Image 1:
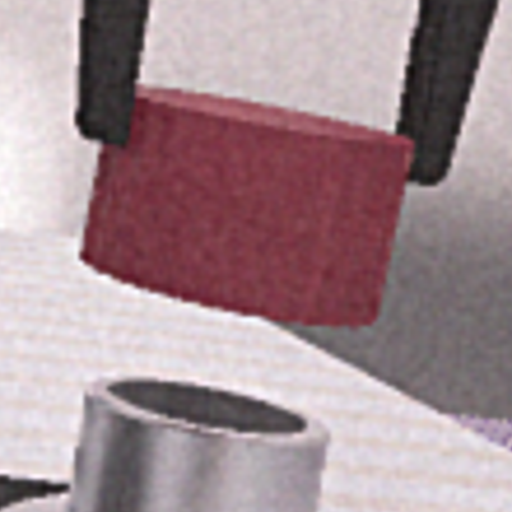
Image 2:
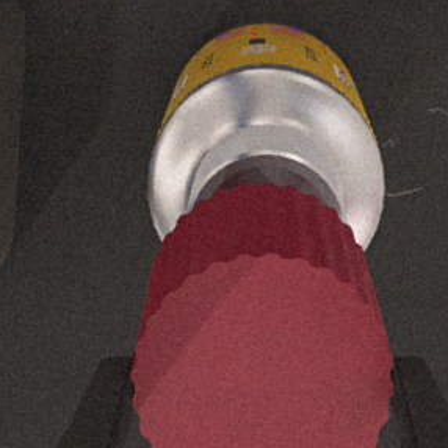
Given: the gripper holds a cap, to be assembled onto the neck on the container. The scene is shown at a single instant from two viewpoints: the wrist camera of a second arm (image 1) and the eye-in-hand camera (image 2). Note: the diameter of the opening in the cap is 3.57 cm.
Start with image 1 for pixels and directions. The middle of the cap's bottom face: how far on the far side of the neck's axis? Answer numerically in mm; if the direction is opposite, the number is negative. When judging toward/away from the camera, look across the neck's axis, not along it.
-2.6

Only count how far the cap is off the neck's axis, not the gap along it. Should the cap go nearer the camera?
No
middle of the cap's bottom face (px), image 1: (225, 286)
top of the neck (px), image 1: (206, 406)
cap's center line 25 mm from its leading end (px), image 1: (260, 112)
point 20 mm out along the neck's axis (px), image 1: (229, 269)
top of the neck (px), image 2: (266, 232)
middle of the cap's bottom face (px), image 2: (260, 289)
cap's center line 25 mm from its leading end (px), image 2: (263, 381)
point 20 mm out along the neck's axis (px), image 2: (266, 284)
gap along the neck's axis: 17.8 mm
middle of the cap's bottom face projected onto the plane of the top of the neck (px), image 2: (260, 243)
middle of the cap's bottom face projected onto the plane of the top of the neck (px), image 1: (205, 409)
